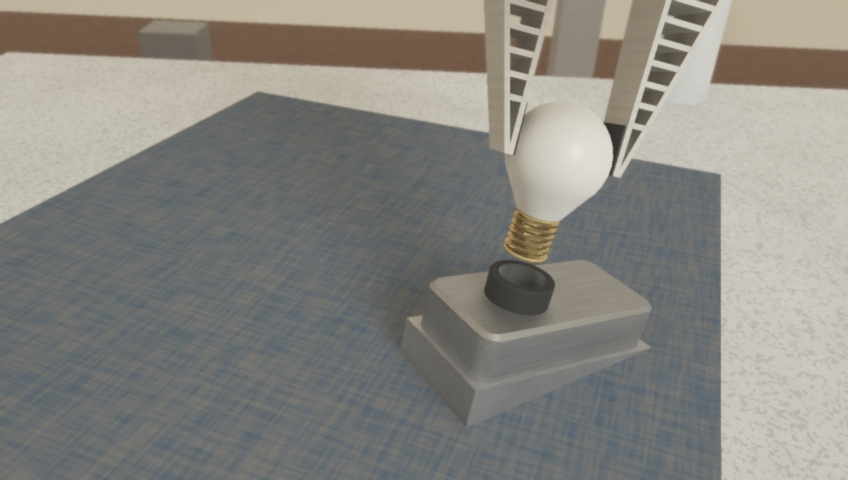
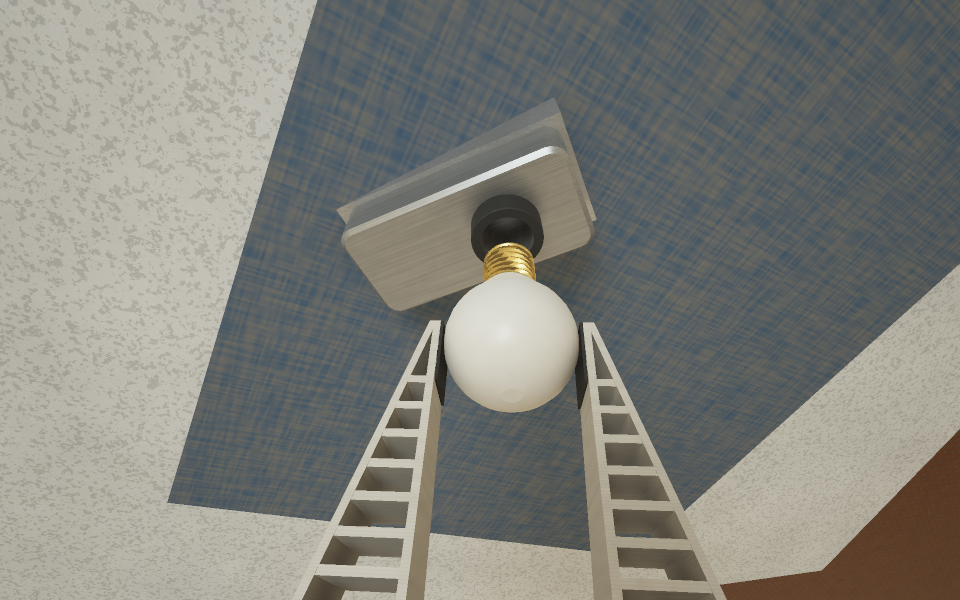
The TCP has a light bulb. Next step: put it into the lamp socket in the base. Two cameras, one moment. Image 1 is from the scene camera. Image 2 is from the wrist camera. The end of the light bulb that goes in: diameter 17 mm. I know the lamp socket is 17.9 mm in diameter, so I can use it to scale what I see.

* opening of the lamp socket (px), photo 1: (522, 275)
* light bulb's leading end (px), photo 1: (524, 252)
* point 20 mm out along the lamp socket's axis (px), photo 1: (536, 226)
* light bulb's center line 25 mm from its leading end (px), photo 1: (545, 190)
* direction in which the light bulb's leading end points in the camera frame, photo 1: [-0.24, 0.88, 0.41]
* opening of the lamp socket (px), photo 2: (507, 240)
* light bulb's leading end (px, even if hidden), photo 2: (509, 262)
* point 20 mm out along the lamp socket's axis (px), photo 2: (511, 275)
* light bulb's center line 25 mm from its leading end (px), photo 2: (510, 311)
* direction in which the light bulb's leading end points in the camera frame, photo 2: [0.03, -0.64, 0.77]
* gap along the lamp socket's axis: 7.8 mm
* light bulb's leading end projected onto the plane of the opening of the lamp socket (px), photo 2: (507, 249)
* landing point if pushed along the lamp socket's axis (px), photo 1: (519, 270)
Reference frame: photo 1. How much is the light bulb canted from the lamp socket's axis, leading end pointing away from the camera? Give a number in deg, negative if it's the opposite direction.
-1
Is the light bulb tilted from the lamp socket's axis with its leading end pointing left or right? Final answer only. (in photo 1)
left
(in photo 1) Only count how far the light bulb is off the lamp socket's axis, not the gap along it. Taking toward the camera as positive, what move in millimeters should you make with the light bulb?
3.3 mm
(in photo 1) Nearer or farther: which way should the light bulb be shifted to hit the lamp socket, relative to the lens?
Nearer
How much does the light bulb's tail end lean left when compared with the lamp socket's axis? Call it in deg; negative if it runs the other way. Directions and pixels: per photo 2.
+3
